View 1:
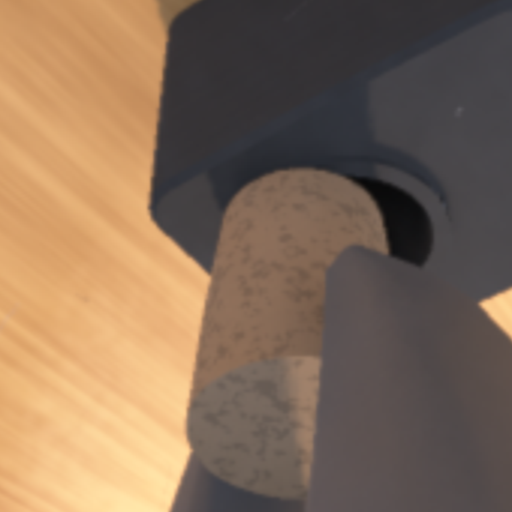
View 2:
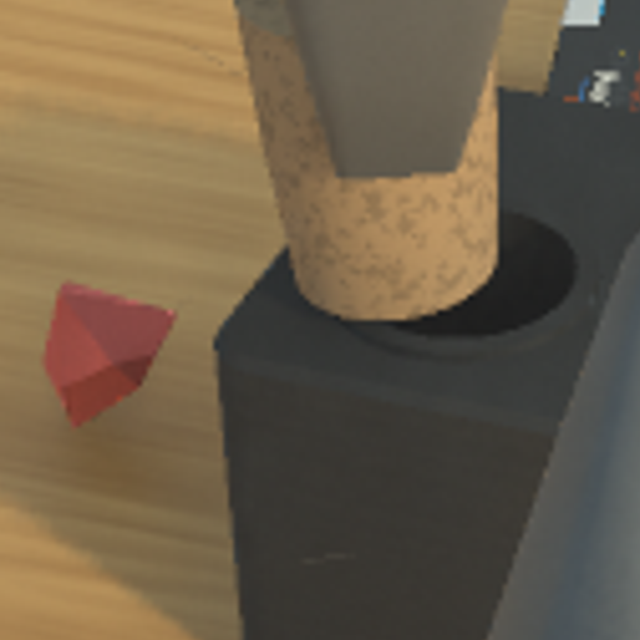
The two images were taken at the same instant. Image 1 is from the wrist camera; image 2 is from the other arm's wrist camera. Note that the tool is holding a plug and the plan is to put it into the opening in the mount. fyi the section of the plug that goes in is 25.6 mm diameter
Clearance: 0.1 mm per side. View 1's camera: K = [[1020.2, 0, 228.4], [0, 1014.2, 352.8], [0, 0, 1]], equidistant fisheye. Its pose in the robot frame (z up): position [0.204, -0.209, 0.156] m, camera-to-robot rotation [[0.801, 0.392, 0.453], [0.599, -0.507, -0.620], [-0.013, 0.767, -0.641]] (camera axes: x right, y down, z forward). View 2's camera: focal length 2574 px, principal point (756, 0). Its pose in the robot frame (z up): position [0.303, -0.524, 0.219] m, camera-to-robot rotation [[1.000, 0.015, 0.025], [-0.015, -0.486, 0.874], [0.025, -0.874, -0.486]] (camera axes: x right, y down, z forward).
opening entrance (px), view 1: (345, 243)
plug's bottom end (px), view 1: (302, 232)
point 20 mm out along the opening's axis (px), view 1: (355, 347)
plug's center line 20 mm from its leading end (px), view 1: (301, 334)
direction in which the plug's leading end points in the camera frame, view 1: [0.06, -0.74, 0.67]
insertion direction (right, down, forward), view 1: [0.01, -0.77, 0.64]
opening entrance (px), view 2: (463, 270)
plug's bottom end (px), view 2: (396, 261)
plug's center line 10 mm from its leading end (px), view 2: (387, 187)
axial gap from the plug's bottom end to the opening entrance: 1.7 mm
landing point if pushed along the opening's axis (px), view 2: (397, 274)
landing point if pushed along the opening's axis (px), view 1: (302, 224)
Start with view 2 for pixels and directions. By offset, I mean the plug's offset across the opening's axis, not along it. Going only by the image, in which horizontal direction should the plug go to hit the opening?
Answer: Rightward
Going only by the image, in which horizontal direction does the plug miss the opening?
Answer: Leftward
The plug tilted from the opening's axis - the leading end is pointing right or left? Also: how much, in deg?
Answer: 3.4° right
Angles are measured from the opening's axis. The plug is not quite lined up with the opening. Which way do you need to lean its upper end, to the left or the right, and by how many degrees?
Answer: To the right, 3.4°
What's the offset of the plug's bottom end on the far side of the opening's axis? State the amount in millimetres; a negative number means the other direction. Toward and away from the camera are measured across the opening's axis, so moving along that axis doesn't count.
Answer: -0.1
